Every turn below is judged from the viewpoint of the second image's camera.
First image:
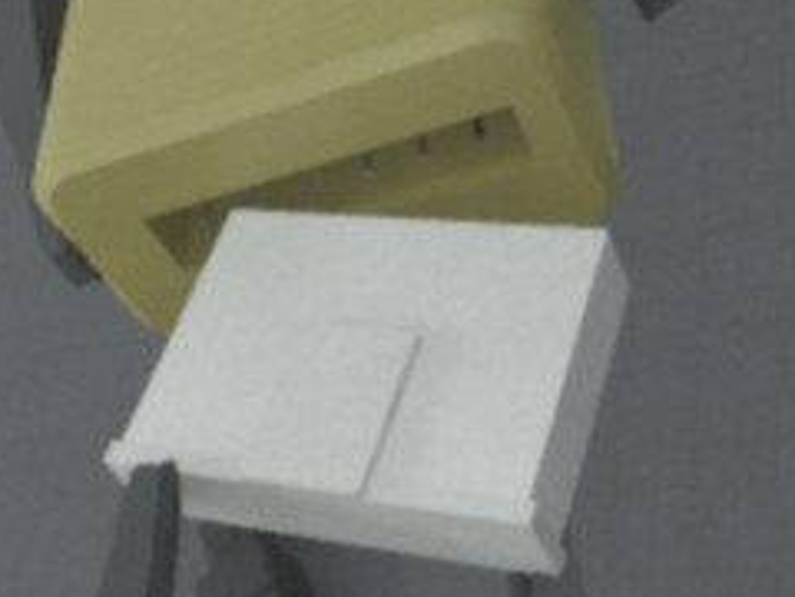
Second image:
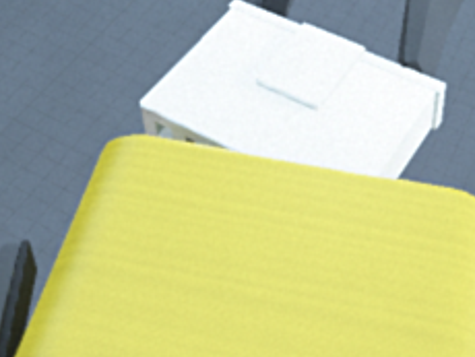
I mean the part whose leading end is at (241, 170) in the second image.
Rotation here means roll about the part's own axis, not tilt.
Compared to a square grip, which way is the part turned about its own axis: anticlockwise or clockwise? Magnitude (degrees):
Clockwise, 23°
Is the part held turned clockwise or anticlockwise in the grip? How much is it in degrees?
Clockwise, 23°
